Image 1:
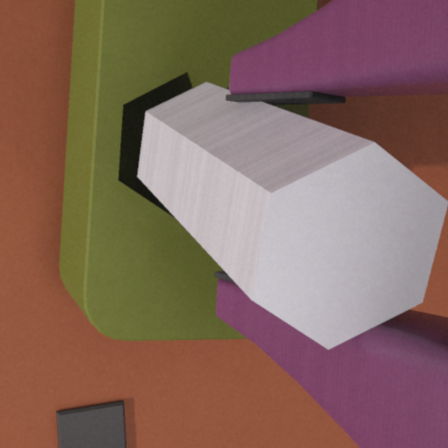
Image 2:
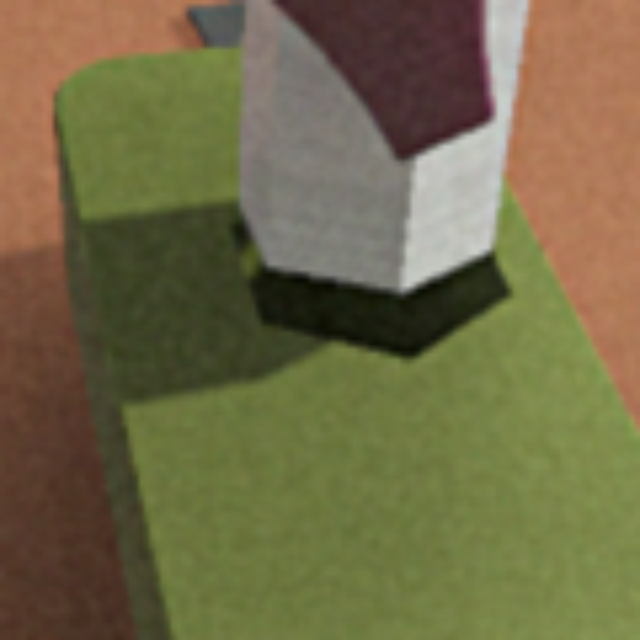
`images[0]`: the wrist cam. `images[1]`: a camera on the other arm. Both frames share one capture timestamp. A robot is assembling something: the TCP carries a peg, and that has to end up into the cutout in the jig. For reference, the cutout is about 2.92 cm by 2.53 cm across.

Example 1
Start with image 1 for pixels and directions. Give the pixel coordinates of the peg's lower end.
[196, 147]
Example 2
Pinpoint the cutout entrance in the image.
[182, 146]
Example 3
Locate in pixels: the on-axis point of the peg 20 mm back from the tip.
[240, 177]
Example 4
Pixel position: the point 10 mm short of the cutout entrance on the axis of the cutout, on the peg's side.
[203, 148]
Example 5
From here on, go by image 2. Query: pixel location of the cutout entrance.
[370, 259]
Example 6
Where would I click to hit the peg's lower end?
[363, 225]
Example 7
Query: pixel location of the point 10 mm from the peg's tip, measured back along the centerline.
[371, 128]
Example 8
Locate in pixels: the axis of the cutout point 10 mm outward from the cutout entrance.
[380, 177]
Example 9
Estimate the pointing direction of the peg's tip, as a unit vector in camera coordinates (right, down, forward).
[-0.06, 0.79, 0.61]
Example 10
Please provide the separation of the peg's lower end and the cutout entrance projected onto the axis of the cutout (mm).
4.4
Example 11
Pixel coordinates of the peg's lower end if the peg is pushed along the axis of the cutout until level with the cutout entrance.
[358, 260]
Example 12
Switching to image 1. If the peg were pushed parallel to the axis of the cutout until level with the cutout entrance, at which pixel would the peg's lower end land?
[187, 146]
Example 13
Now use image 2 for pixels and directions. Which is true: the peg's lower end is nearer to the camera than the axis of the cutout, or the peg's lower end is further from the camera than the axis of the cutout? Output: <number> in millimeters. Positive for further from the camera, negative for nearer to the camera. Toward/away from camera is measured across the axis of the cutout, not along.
-0.3
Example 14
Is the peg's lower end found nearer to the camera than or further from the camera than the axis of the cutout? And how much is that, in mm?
0.3 mm nearer
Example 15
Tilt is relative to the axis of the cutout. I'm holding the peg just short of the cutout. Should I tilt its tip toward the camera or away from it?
Away from the camera.
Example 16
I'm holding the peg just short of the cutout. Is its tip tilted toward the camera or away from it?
Toward the camera.
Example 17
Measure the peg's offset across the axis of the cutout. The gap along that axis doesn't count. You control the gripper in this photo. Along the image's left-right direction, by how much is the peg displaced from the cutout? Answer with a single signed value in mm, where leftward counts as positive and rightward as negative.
+1.1 mm
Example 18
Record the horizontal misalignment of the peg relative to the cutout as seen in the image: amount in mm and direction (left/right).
1.1 mm left
